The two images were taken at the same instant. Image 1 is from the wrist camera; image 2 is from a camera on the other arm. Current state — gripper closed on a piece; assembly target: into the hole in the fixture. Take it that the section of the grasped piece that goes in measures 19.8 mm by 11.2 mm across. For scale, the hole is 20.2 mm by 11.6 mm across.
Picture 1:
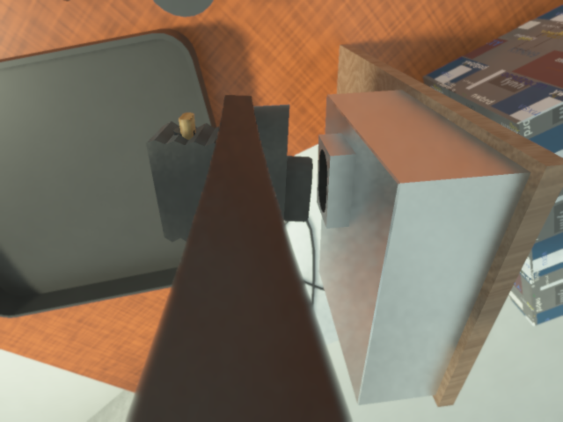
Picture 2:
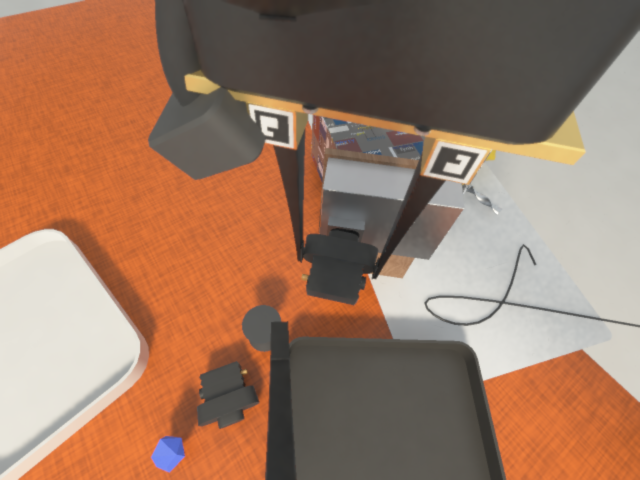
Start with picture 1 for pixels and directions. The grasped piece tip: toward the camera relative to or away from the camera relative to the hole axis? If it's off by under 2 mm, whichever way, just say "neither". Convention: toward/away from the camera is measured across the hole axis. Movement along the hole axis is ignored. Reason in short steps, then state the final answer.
Picture 1: tip at (309, 190), hole at (322, 181)
Picture 2: tip at (343, 235), hole at (344, 234)
Let g be the gap along the axis, d the offset away from picture 1's camera, and s the offset downward in picture 1
s ≈ 2.2 mm
In picture 1 it looks 3.8 mm out along the axis: 0.98 g + 0.2 d = 3.8
In picture 2 it looks -0.4 mm across the axis (right is positive): 0.47 d + 0.88 s = -0.4
Solving: g = 4.9 mm, d = -5.0 mm
=> toward
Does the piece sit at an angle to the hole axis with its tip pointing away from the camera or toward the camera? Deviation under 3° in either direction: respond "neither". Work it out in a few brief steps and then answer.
If it were straight, the piece would be seen about 81° from end-on
It's seen about 86° from end-on
Its tail end leans 86 - 81 = 5° away from the camera, so its tip points toward the camera
=> toward
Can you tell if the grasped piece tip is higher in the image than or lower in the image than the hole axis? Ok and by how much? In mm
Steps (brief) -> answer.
Tip at (309, 190), hole at (322, 181)
Gap along the axis ≈ 4.9 mm
Pushed straight in, it lands at (326, 189)
Its miss has a component of 7.5 px down in the image
Scale that way ≈ 3.4 px/mm
Offset = 7.5 / 3.4 = 2.2 mm
=> lower, 2.2 mm
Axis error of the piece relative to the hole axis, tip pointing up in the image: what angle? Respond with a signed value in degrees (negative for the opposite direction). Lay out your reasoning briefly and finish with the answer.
Tip at (309, 190)
30 mm back along its center line: (205, 185)
If it were straight, that would be at (203, 199)
The difference has a component of 14.1 px up in the image
At about 3.54 px/mm, that's 14.1 / 3.54 = 4.0 mm
Its tail end leans asin(4.0 / 30) = 8° that way, so its tip points down in the image
=> -8
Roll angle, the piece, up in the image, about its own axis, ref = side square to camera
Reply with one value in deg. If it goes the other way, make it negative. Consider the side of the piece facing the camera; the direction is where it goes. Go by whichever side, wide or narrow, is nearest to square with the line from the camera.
-30
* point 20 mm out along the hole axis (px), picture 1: (256, 187)
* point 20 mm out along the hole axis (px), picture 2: (341, 259)
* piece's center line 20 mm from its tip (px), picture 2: (338, 263)
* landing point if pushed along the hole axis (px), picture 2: (344, 229)
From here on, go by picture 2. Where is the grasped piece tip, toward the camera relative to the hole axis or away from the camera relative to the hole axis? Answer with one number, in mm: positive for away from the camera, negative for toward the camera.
-5.5
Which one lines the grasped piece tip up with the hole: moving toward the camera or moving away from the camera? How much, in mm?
away, 5.5 mm
